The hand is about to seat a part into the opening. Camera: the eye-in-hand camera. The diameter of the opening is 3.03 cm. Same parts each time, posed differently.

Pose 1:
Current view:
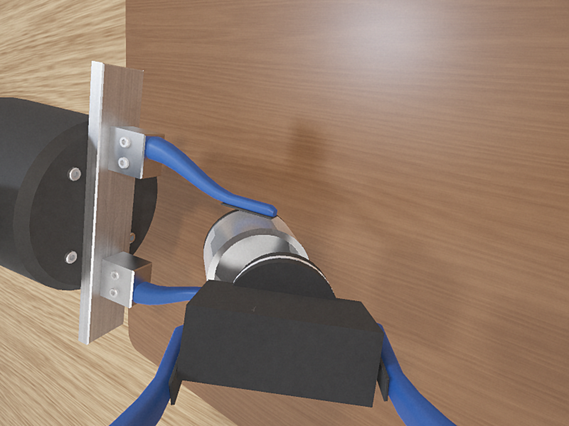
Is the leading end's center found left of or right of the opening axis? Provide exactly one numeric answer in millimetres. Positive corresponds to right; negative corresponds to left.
3.4

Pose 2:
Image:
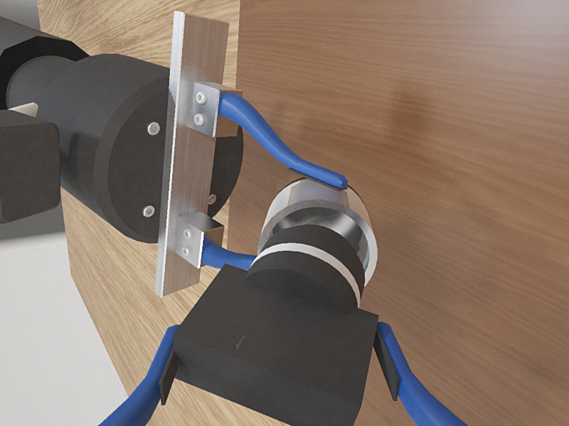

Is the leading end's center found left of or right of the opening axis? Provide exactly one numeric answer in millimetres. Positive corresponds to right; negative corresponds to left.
-0.2

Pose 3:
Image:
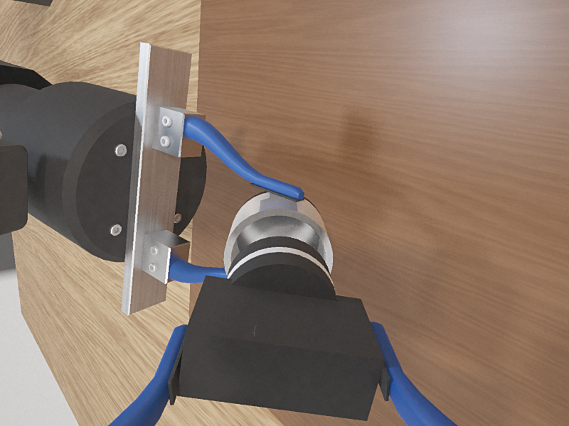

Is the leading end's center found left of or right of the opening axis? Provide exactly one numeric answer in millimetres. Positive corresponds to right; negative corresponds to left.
0.0

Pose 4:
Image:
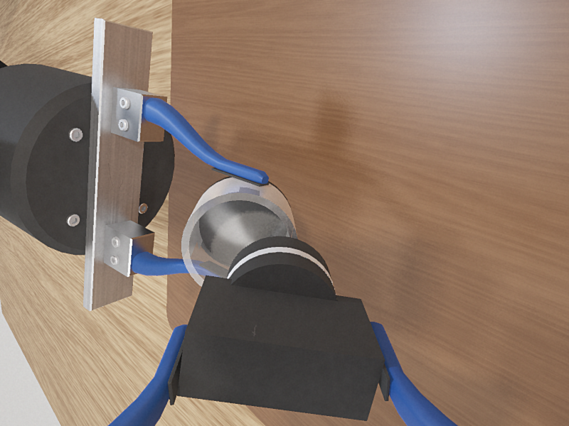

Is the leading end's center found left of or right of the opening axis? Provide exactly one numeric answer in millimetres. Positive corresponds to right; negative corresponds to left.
11.5

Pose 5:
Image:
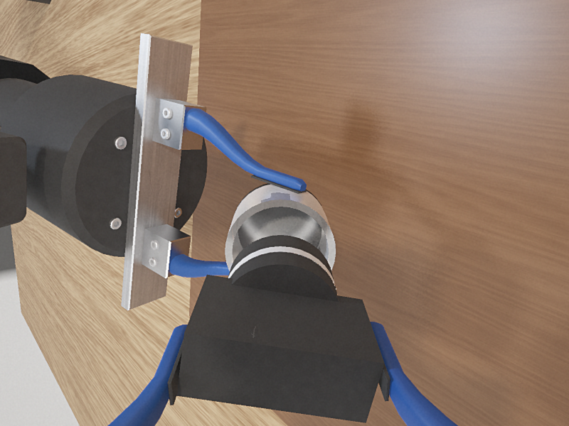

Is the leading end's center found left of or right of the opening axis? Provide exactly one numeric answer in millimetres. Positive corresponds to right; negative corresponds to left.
-0.1

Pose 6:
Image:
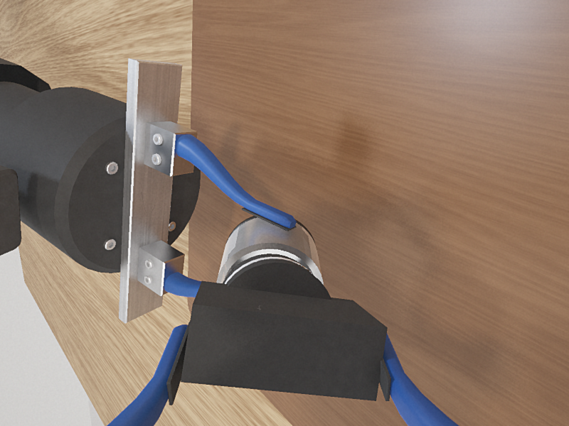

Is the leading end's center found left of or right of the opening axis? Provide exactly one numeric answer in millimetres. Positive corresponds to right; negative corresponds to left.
-0.6

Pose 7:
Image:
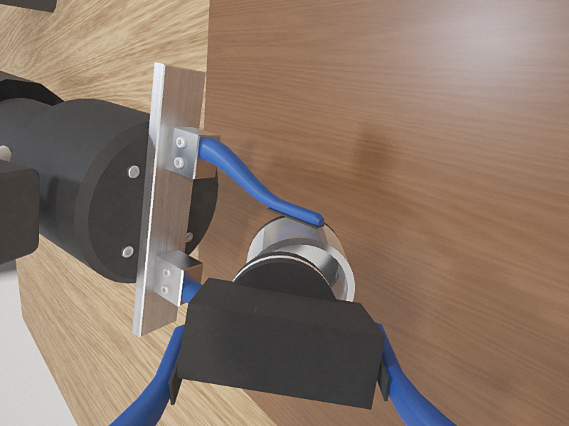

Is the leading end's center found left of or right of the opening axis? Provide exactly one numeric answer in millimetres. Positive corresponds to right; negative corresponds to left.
-6.0

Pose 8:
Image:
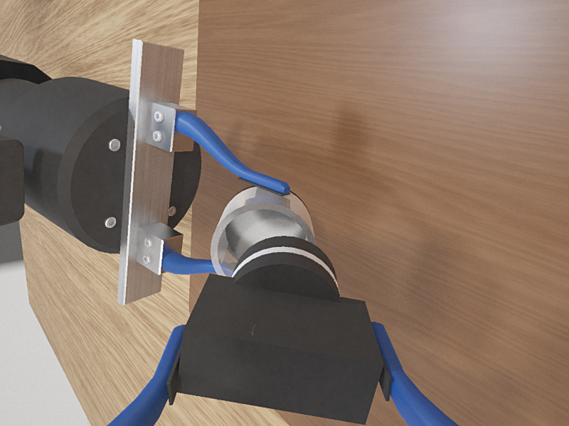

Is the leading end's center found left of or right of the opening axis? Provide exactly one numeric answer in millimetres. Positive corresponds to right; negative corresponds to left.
7.0
